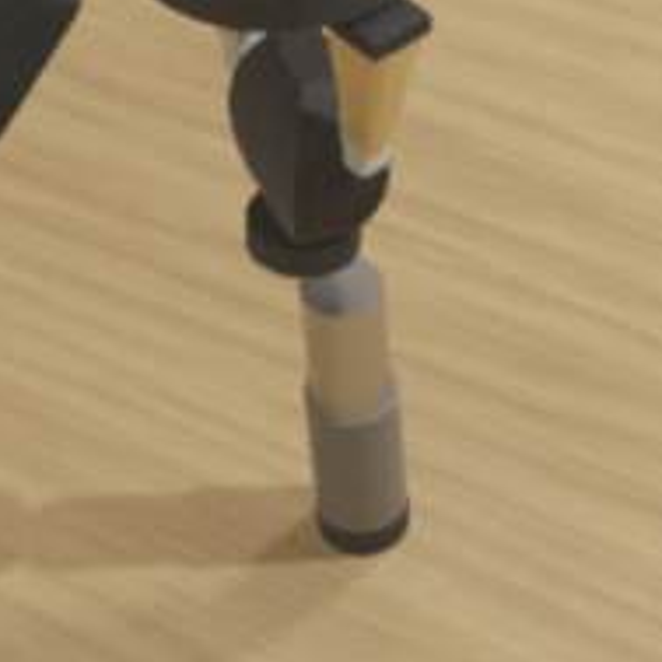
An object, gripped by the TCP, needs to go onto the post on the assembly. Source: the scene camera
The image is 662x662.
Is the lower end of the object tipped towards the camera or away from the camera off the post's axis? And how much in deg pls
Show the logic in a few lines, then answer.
Lower end at (303, 242)
50 mm back along its center line: (309, 86)
If it were straight, that would be at (287, 98)
The difference has a component of 10.7 px away from the camera
At about 2.56 px/mm, that's 10.7 / 2.56 = 4.2 mm
Its rear end leans asin(4.2 / 50) = 5° that way, so its lower end points towards the camera
Answer: 5 degrees towards
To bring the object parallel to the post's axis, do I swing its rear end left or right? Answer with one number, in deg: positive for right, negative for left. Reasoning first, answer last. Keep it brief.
Lower end at (303, 242)
50 mm back along its center line: (309, 86)
If it were straight, that would be at (287, 98)
The difference has a component of 22.7 px right
At about 3.98 px/mm, that's 22.7 / 3.98 = 5.7 mm
Its rear end leans asin(5.7 / 50) = 7° that way, so its lower end points left
Answer: -7
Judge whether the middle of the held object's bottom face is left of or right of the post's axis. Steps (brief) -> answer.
Lower end at (303, 242), post at (341, 285)
Gap along the axis ≈ 16.8 mm
Pushed straight on, it lands at (308, 286)
Its miss has a component of 33.2 px left
Scale that way ≈ 3.72 px/mm
Offset = 33.2 / 3.72 = 8.9 mm
Answer: left
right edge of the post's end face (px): (384, 280)
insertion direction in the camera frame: [0.06, 0.79, 0.61]
